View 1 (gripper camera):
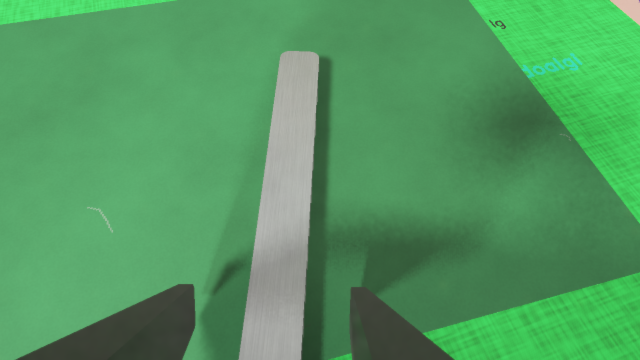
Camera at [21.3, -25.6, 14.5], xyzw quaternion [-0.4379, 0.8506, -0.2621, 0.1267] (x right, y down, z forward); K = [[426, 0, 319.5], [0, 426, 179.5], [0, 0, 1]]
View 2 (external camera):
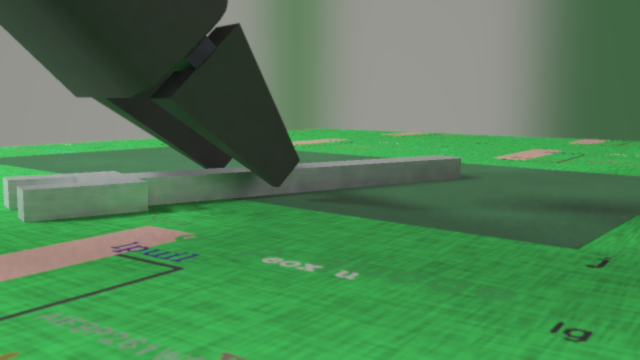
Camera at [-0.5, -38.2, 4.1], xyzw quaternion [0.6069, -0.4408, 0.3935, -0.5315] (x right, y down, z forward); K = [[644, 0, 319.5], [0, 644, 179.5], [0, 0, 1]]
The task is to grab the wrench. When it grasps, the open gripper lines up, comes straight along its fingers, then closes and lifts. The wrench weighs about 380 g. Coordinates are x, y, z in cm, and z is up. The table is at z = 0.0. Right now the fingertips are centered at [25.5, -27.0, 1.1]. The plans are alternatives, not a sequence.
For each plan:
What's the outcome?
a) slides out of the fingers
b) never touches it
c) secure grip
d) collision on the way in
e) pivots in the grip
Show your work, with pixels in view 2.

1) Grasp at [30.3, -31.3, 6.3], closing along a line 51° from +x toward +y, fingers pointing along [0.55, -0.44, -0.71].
Open fingertips: [346, 56] and [409, 51]
Their height above the table: 6.3 cm
Way in: clear.
Between the pads: nothing. They close 6.6 cm short of it.
Answer: b

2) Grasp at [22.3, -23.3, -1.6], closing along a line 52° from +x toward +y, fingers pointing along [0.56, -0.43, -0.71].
Open fingertips: [122, 227] and [163, 248]
Their height above the table: -1.6 cm
Way in: a finger hits the wrench at [61, 187].
Answer: d
